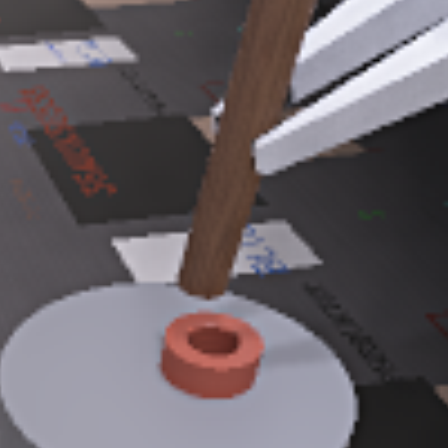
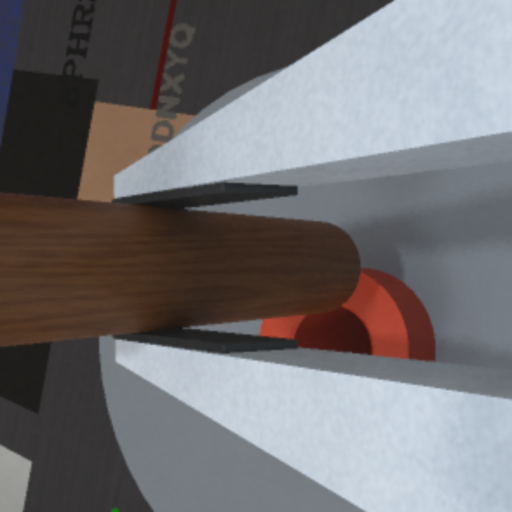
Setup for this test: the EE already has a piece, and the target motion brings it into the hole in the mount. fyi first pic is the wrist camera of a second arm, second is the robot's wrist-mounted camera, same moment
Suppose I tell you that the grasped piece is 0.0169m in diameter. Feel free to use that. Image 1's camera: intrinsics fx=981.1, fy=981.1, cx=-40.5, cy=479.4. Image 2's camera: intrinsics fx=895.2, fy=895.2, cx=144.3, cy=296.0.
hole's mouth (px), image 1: (213,339)
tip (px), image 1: (201,285)
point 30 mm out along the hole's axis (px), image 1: (230,260)
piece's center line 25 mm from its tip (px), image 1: (220,218)
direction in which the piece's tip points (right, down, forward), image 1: [-0.08, 0.72, 0.69]
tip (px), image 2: (317,267)
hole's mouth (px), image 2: (329,348)
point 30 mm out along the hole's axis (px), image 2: (244,353)
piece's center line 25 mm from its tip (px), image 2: (250,267)
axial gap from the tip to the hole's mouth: 11.4 mm
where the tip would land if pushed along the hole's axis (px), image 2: (346,269)
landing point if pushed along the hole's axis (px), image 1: (195,313)
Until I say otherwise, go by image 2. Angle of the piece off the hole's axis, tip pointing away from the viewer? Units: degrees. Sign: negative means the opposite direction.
4
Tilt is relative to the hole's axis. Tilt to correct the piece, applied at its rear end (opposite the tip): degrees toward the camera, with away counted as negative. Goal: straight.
-4°
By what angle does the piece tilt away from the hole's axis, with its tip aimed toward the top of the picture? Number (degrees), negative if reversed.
3
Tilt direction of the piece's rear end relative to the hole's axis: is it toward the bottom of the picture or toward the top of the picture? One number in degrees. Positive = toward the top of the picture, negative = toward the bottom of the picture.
-3
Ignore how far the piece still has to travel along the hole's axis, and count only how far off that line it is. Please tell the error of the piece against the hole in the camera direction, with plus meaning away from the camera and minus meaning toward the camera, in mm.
-3.6 mm
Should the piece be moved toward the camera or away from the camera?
away from the camera
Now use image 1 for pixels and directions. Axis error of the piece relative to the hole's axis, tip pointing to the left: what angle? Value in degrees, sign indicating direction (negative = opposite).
5
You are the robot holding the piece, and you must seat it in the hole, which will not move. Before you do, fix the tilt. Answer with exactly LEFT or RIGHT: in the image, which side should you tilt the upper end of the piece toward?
LEFT
